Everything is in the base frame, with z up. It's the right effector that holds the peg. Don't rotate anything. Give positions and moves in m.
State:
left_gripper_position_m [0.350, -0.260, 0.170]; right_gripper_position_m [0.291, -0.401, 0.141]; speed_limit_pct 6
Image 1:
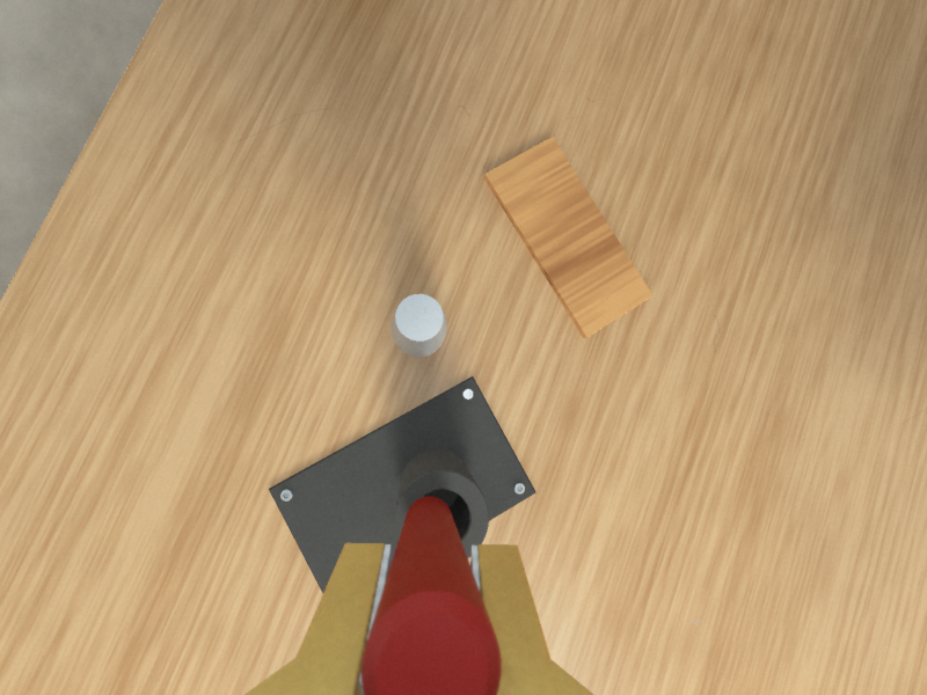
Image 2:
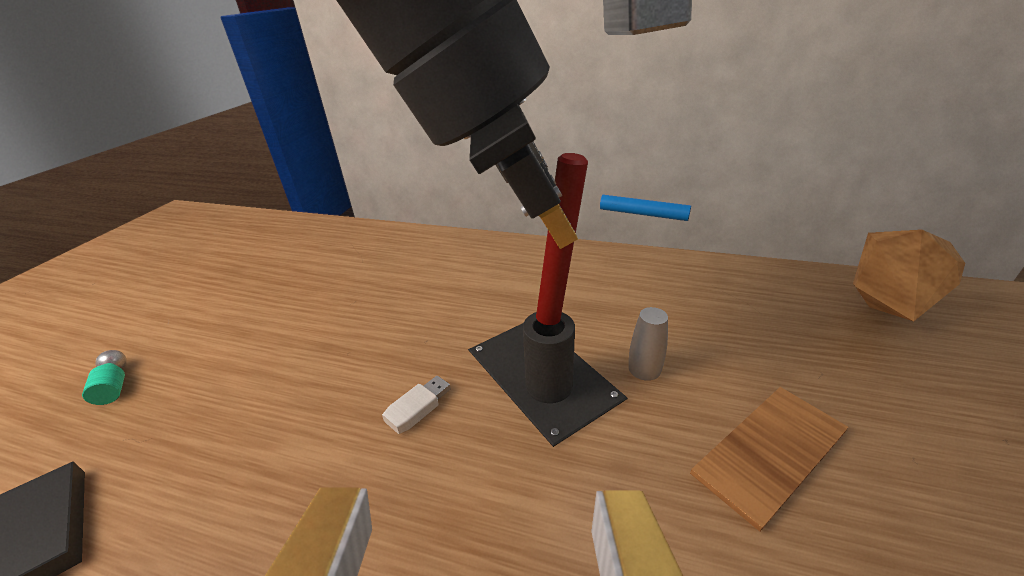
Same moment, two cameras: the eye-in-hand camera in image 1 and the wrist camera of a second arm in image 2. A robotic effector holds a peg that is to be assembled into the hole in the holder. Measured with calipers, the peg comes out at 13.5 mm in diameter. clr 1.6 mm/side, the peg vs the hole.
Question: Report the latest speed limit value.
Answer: 6%

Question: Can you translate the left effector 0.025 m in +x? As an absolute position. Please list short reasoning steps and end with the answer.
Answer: Now at [0.350, -0.260, 0.170]
Move by [0.025, 0.000, 0.000]
x: 0.350 + 0.025 = 0.375
y: -0.260 + 0.000 = -0.260
z: 0.170 + 0.000 = 0.170
Answer: [0.375, -0.260, 0.170]

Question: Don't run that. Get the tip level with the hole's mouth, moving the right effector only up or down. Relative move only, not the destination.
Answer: [0.000, 0.000, -0.001]
